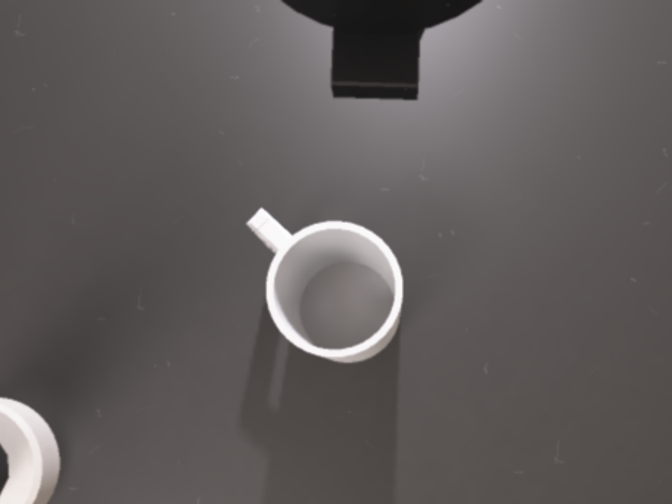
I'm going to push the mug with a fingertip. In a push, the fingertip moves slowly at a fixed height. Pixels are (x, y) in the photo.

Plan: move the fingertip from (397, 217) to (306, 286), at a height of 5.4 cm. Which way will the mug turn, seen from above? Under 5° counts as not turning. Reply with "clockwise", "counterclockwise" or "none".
counterclockwise
